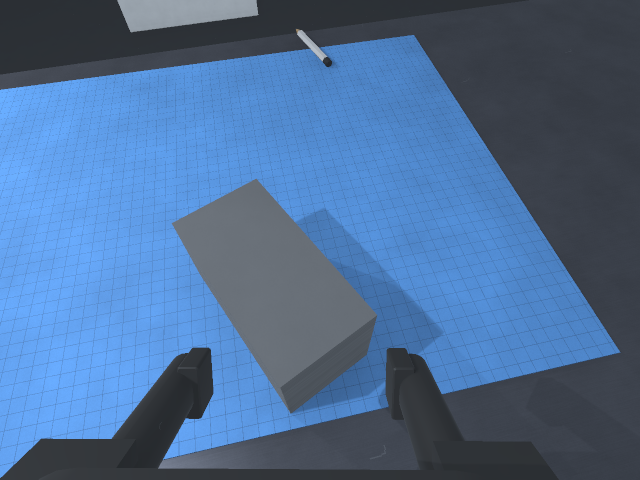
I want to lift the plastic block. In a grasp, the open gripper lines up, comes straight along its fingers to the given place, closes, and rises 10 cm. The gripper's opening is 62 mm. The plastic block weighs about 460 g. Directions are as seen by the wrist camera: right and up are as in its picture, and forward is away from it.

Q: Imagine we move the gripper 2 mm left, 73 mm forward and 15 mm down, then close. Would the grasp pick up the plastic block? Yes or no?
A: No
